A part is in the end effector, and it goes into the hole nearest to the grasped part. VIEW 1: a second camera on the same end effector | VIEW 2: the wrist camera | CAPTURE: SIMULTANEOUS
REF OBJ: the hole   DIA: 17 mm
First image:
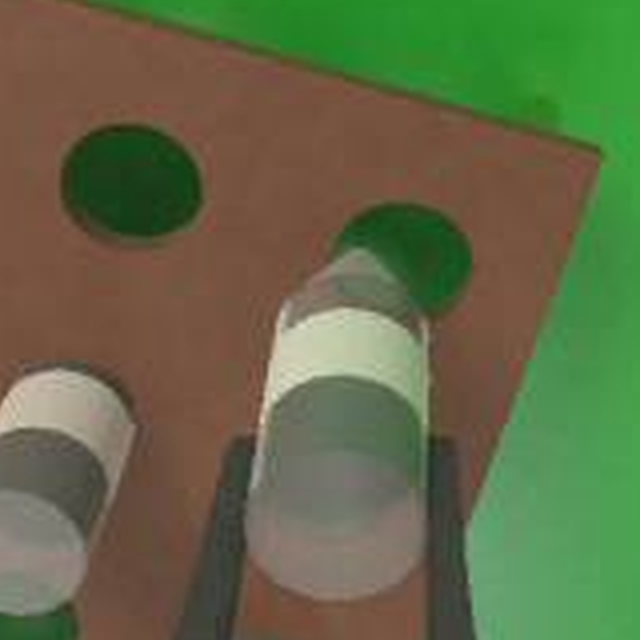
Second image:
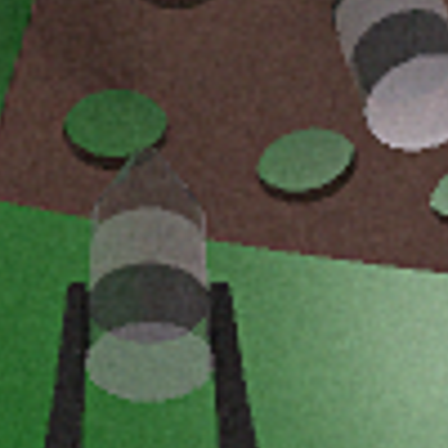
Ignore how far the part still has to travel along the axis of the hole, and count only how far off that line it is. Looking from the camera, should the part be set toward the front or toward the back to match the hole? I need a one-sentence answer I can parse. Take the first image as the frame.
It should be set toward the back.

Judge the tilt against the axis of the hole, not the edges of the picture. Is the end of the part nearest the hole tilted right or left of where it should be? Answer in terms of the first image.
left

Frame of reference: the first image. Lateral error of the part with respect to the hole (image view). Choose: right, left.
Left

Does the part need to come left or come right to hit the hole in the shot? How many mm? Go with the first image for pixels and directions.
Right, 5 mm

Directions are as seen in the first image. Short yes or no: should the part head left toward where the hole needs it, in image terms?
No
